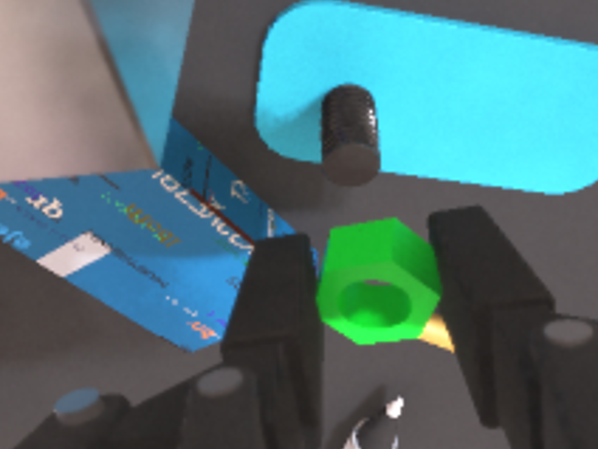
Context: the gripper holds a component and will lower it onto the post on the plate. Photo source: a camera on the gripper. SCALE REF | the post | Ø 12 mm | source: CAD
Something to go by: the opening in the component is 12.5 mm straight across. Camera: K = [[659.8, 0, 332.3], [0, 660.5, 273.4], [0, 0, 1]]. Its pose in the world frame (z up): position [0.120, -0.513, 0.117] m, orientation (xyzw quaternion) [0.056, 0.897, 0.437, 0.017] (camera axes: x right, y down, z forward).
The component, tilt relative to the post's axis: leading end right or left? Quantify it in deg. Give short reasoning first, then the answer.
Leading end at [378, 261]
10 mm back along its center line: [374, 304]
If it were straight, that would be at [382, 308]
The difference has a component of 7.6 px left
At about 6.03 px/mm, that's 7.6 / 6.03 = 1.3 mm
Its rear end leans asin(1.3 / 10) = 7° that way, so its leading end points right
Answer: right, 7°
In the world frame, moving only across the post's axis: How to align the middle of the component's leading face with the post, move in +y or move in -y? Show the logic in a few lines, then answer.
Move right ≈ -3.8 mm, along [-1.00, 0.03, 0.00]
Move away from the camera ≈ -1.8 mm, along [0.03, 1.00, 0.00]
y: -3.8 × 0.03 + -1.8 × 1.0 = -1.9 mm
Answer: -y
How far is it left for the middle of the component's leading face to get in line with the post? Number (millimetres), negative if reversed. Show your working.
Leading end at [378, 261], post at [351, 167]
Gap along the axis ≈ 22.6 mm
Pushed straight on, it lands at [371, 172]
Its miss has a component of 19.6 px right
Scale that way ≈ 5.1 px/mm
Offset = 19.6 / 5.1 = 3.8 mm
Answer: 3.8
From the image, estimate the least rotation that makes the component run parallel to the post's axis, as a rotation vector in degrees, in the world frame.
[-6, -7, 0]
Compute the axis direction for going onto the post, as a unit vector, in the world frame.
[0.00, 0.00, -1.00]
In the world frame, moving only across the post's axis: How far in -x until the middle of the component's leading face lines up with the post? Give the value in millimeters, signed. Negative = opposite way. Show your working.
Move right ≈ -3.8 mm, along [-1.00, 0.03, 0.00]
Move away from the camera ≈ -1.8 mm, along [0.03, 1.00, 0.00]
x: -3.8 × -1.0 + -1.8 × 0.03 = 3.7 mm
Answer: -3.7
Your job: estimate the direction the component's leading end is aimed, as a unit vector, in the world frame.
[-0.12, 0.10, -0.99]
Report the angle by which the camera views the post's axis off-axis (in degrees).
43°
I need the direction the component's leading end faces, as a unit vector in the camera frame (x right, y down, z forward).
[0.11, -0.73, 0.68]
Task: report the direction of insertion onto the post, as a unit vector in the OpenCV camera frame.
[-0.02, -0.79, 0.62]
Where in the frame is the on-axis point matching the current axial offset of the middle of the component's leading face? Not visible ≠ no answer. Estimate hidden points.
[356, 256]
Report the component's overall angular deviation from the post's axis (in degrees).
9°
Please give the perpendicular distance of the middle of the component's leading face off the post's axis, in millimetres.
4.3 mm
